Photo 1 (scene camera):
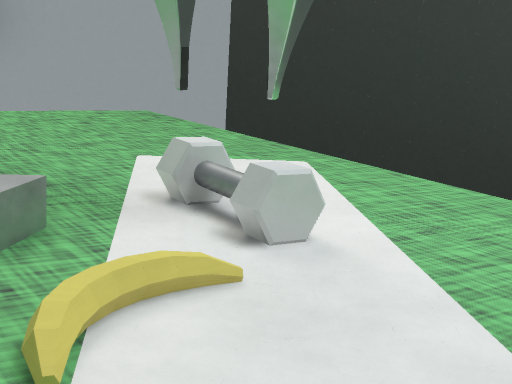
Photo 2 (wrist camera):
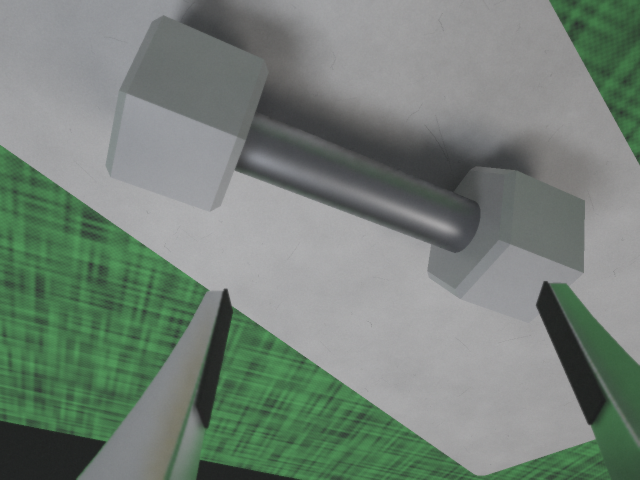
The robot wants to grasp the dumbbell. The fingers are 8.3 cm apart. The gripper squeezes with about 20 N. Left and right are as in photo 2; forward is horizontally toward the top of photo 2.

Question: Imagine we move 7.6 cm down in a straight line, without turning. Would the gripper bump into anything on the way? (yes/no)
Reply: yes
